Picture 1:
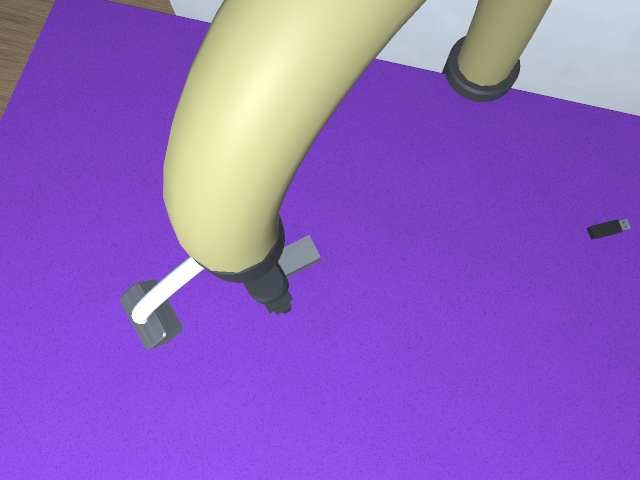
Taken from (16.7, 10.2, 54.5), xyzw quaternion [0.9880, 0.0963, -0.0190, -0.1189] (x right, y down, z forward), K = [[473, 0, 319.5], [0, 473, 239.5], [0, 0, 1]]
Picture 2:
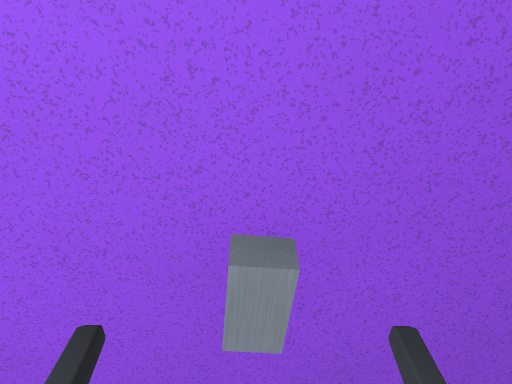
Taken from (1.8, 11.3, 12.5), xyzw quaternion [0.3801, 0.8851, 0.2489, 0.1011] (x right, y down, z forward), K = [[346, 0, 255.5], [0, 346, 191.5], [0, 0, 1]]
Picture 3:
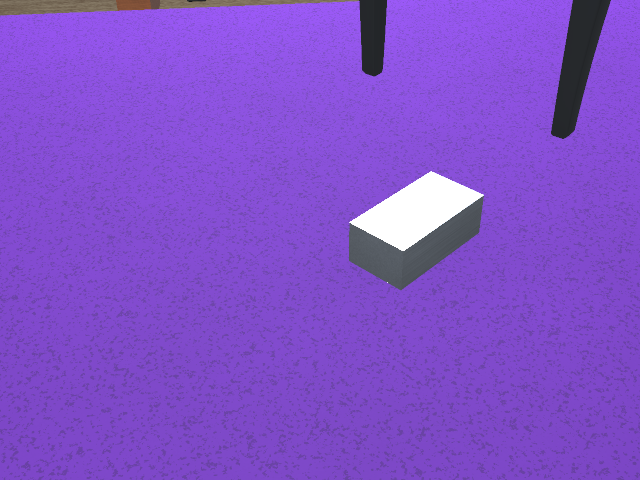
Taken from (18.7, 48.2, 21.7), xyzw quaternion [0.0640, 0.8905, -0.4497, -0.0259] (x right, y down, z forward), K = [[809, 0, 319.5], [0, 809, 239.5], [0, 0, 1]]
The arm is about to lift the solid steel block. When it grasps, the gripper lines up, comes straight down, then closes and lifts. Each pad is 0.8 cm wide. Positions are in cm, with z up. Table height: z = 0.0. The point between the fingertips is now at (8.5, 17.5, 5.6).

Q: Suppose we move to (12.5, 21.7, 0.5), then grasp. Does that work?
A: Yes
